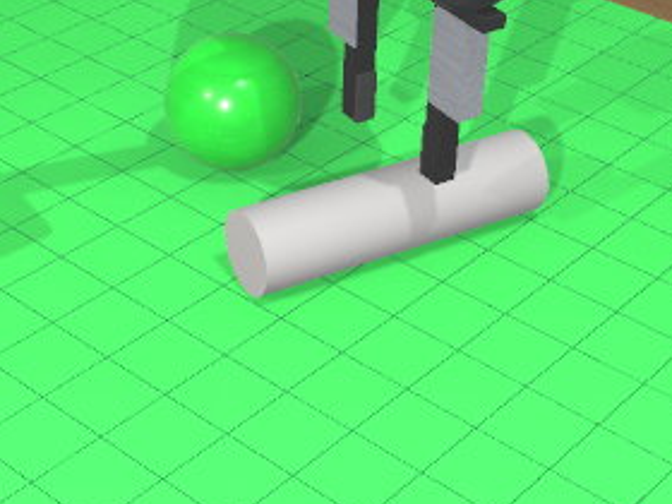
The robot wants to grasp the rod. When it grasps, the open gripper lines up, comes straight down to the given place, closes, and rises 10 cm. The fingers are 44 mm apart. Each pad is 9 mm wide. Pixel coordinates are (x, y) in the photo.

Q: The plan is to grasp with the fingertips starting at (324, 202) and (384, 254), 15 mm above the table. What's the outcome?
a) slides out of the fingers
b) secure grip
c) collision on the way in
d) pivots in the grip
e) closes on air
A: b
